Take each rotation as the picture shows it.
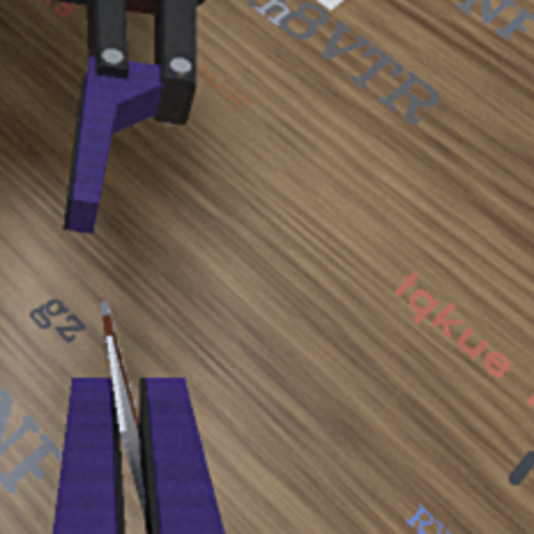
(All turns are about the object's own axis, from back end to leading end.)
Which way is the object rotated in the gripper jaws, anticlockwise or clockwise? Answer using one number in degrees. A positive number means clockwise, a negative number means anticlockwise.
-13

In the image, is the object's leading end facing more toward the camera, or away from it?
away
